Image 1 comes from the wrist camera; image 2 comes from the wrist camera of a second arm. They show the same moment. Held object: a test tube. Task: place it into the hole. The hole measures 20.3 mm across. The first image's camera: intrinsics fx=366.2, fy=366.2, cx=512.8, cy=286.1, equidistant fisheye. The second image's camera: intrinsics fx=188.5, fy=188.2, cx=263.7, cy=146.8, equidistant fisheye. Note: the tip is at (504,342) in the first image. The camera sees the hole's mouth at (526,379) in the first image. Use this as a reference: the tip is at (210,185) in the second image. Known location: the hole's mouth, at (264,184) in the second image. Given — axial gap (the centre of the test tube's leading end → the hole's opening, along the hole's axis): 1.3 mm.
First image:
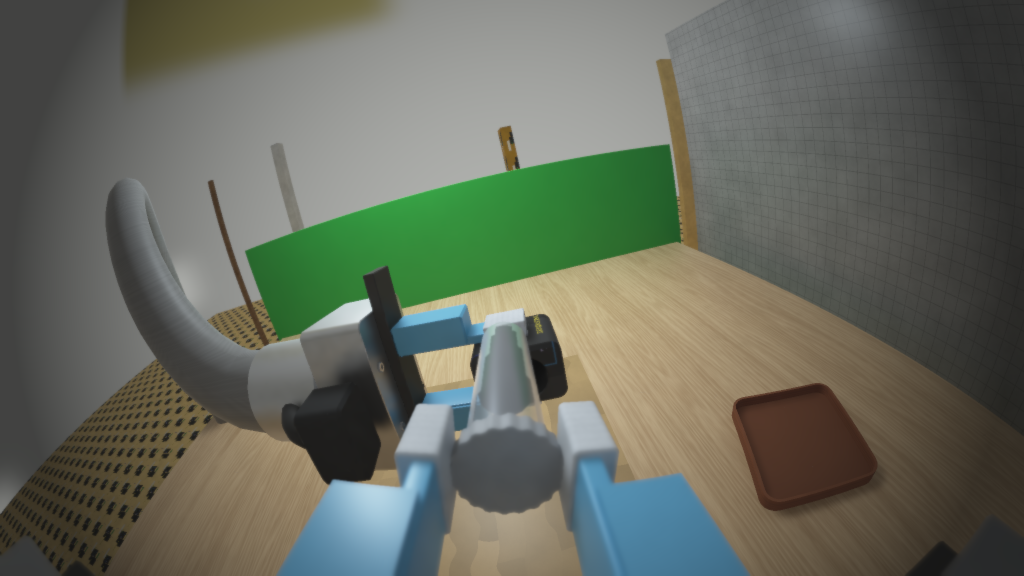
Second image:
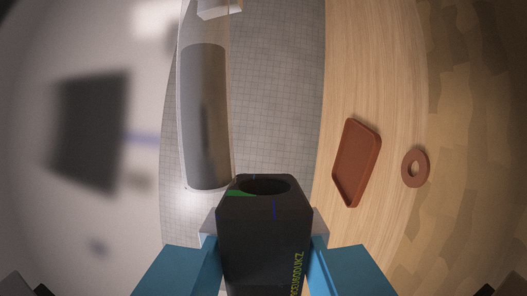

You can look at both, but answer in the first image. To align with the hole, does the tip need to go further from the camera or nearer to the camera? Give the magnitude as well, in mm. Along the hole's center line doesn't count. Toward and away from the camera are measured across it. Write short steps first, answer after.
The first image: tip at (504,342), hole at (526,379)
The second image: tip at (210,185), hole at (264,184)
Let g be the gap along the axis, d the offset away from the first image's camera, and s the offset to the right in the first image
s ≈ -8.4 mm
In the first image it looks -16.5 mm out along the axis: 0.46 g + 0.89 d + 0.05 s = -16.5
In the second image it looks -0.6 mm out along the axis: 0.94 g - 0.05 d + 0.32 s = -0.6
Solving: g = 1.2 mm, d = -18.7 mm
Final answer: further, 18.7 mm
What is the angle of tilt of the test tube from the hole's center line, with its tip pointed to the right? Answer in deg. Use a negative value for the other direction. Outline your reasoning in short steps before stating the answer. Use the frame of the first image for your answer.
Tip at (504,342)
50 mm back along its center line: (505,394)
If it were straight, that would be at (504,402)
The difference has a component of 1.8 px to the right
At about 3.32 px/mm, that's 1.8 / 3.32 = 0.5 mm
Its rear end leans asin(0.5 / 50) = 1° that way, so its tip points to the left
Final answer: -1
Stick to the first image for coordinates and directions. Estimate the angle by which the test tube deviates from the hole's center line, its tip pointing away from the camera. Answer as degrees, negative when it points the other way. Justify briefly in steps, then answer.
If it were straight, the test tube would be seen about 22° from end-on
It's seen about 18° from end-on
Its rear end leans 22 - 18 = 4° nearer to the camera, so its tip points further from the camera
Final answer: 4
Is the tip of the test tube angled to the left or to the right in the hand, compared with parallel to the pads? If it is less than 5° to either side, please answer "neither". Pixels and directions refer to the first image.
neither
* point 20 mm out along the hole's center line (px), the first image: (528,401)
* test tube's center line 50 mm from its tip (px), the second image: (203,49)
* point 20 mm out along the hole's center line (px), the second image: (264,132)
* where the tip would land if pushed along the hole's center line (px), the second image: (210,188)
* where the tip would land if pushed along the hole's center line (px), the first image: (504,341)
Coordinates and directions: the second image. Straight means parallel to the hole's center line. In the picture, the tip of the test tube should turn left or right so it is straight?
left
